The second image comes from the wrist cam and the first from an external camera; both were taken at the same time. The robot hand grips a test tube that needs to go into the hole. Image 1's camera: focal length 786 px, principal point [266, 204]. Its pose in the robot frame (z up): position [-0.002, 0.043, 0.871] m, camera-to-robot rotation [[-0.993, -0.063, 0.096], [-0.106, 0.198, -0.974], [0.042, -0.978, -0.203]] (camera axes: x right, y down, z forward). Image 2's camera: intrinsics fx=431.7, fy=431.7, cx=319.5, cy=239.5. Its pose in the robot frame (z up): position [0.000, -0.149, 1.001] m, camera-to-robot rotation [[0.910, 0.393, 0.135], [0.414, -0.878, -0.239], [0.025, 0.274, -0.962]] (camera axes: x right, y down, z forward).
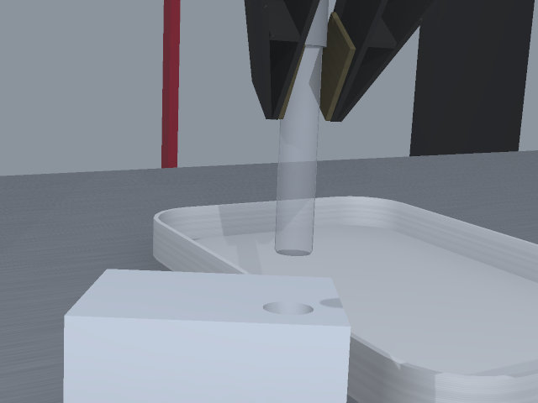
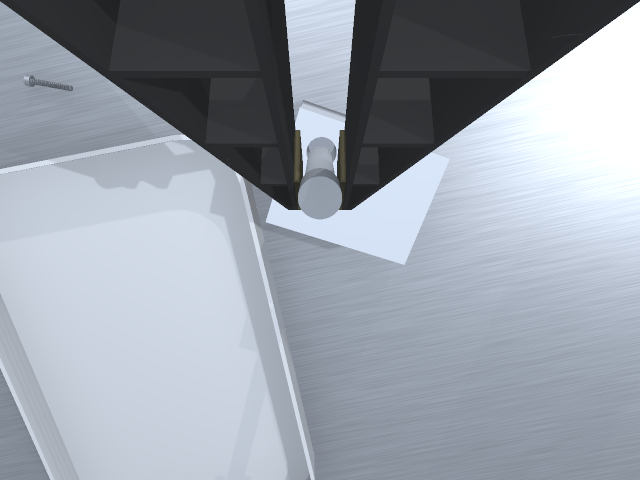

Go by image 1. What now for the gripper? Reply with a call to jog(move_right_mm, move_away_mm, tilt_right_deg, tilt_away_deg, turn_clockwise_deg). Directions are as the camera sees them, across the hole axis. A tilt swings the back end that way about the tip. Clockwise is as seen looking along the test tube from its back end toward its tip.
jog(-0.7, -0.4, 0, 0, 0)
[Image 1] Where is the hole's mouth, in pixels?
[288, 308]
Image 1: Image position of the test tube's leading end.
[293, 252]
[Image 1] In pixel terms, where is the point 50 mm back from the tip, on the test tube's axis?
[301, 65]
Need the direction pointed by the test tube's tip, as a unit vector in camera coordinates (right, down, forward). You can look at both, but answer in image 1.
[-0.04, 0.99, 0.13]
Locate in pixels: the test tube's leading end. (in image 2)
[319, 158]
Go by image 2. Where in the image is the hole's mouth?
[321, 152]
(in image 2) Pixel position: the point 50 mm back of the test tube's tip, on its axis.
[319, 184]
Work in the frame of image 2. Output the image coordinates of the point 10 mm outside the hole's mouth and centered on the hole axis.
[321, 155]
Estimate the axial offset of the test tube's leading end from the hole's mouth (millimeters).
15.4 mm
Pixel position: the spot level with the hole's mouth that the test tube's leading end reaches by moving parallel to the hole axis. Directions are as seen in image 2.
[319, 152]
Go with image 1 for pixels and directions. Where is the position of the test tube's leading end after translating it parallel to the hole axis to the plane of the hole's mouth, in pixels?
[290, 307]
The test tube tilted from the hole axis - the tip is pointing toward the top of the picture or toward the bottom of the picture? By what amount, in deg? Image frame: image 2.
up, 0.2 degrees
